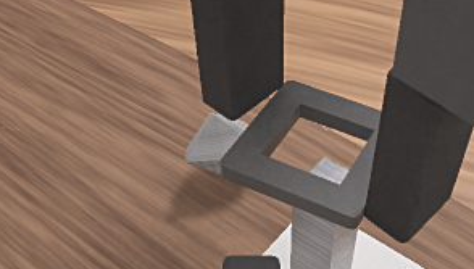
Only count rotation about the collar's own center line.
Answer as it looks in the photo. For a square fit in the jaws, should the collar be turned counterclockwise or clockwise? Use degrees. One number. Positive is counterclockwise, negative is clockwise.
-15
